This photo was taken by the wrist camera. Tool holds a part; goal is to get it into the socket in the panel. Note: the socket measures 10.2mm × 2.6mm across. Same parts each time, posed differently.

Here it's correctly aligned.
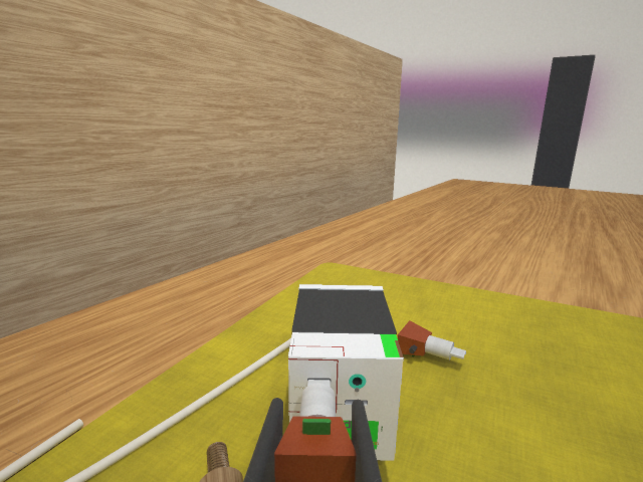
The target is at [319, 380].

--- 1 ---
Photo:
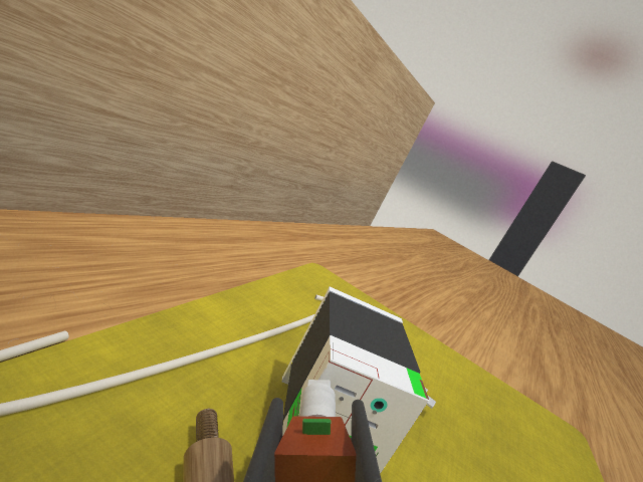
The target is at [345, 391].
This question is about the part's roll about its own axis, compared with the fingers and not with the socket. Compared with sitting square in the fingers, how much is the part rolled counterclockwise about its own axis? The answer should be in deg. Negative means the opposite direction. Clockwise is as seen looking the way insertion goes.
0
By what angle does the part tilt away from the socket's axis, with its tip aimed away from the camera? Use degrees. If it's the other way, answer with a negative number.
0
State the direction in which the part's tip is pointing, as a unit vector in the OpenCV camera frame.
[0.01, -0.28, 0.96]
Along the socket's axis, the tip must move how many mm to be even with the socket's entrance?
2.1 mm
